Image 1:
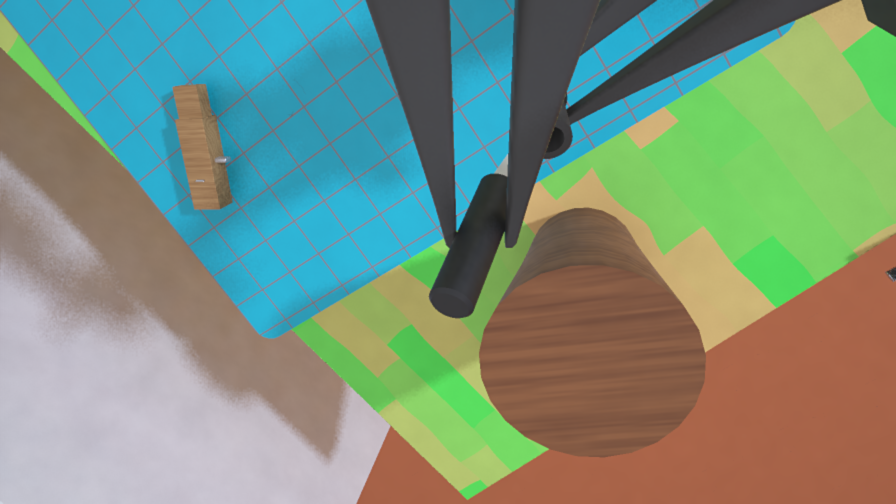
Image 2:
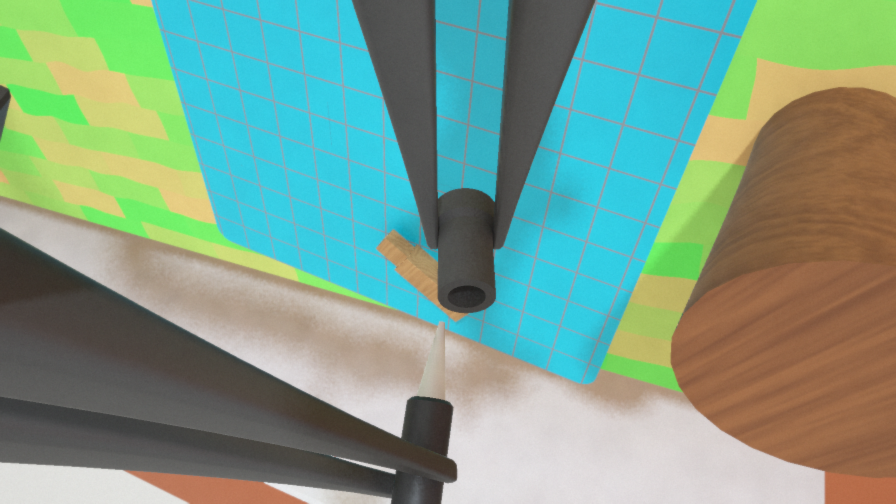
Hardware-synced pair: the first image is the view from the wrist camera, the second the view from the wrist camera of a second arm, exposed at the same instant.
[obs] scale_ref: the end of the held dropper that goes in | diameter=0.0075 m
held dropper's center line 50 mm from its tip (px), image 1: (468, 262)
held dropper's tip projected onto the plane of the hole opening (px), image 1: (517, 139)
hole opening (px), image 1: (548, 139)

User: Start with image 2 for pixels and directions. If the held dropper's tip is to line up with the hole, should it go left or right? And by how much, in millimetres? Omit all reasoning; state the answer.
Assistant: right, 6.4 mm

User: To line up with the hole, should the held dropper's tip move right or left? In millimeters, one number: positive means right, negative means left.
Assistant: 6.4
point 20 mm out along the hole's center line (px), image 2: (468, 367)
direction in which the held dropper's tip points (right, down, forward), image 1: [0.33, -0.73, 0.60]
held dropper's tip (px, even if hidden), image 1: (517, 144)

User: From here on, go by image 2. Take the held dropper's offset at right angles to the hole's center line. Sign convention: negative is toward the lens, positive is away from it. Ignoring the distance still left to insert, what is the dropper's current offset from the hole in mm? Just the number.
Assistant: 7.5

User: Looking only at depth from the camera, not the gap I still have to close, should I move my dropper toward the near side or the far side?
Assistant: Toward the near side.

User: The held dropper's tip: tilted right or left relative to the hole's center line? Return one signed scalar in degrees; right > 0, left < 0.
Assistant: 8

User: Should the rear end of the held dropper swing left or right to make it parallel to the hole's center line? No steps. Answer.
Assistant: right
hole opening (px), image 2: (466, 296)

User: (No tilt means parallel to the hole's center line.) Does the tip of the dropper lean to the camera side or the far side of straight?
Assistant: It leans to the camera side, by 18°.
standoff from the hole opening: 2.7 mm
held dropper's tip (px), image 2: (442, 322)
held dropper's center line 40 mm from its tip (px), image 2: (418, 484)
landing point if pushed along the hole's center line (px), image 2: (442, 313)
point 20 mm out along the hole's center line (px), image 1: (556, 178)
